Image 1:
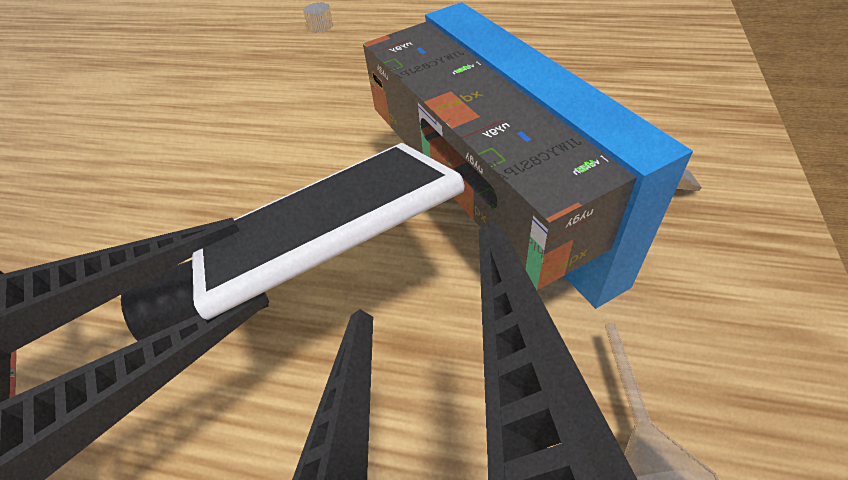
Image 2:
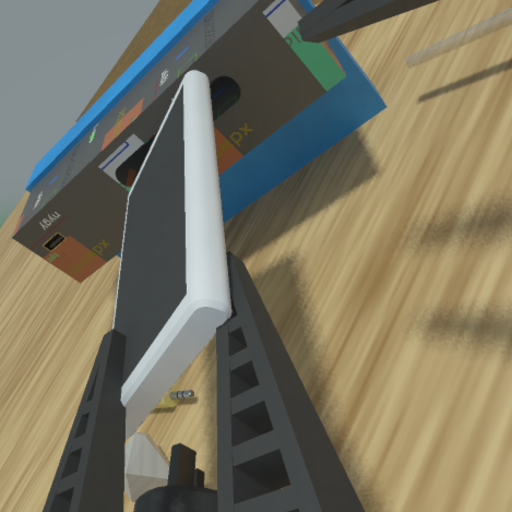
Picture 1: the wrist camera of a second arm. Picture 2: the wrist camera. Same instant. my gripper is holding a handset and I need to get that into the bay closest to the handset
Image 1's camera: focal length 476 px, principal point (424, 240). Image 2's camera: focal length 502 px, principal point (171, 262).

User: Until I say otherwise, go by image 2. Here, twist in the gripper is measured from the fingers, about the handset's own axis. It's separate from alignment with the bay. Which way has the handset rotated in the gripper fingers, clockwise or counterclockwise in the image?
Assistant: Counterclockwise

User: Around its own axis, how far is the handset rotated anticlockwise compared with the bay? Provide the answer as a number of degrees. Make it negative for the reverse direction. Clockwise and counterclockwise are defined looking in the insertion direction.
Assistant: 21

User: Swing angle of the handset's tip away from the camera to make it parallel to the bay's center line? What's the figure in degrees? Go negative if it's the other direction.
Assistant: 2

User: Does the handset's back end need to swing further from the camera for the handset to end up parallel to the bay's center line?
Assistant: No

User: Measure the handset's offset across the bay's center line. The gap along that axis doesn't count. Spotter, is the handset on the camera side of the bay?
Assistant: Yes

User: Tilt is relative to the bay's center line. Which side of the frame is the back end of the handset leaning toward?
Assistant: Right

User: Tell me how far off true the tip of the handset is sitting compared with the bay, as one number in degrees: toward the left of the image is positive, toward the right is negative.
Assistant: 2°

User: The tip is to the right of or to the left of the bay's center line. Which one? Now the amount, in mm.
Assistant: Left, 3.4 mm
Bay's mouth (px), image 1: (455, 160)
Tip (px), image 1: (430, 164)
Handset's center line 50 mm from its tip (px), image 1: (329, 212)
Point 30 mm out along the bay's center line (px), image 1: (398, 185)
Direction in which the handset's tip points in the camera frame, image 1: [0.86, -0.45, 0.23]
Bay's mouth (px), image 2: (174, 136)
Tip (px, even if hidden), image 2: (165, 143)
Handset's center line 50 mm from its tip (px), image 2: (162, 226)
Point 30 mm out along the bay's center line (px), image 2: (171, 176)
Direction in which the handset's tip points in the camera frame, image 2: [0.01, -0.70, 0.72]
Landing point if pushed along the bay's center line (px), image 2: (166, 126)
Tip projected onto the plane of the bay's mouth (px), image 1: (456, 152)
